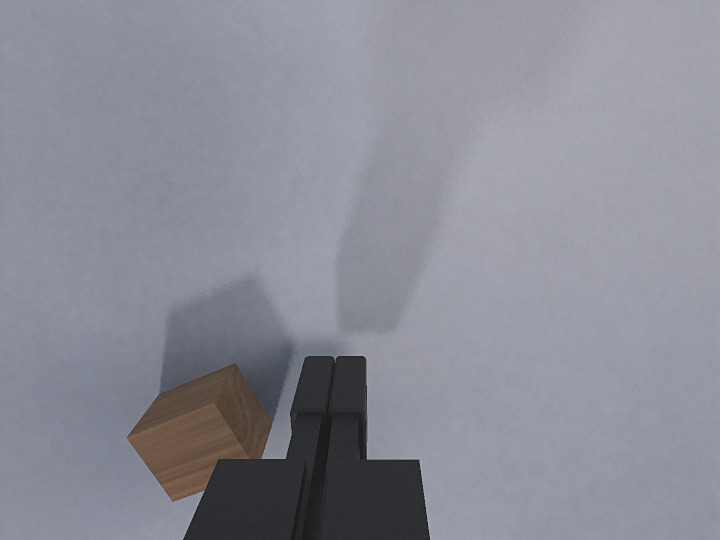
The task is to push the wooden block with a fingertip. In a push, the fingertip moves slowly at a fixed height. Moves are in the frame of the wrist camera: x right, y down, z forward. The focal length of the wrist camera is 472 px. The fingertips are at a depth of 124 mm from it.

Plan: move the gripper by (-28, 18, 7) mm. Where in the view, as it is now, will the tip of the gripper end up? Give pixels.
(237, 453)

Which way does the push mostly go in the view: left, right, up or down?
left

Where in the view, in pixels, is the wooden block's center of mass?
(205, 430)

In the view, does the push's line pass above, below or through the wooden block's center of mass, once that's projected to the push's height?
Below it

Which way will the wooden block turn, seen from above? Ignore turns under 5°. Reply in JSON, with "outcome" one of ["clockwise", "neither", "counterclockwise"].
{"outcome": "clockwise"}

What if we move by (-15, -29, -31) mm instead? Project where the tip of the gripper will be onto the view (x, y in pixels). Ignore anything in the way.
(249, 286)

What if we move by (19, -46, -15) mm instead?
(417, 210)

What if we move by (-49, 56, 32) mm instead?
(194, 537)
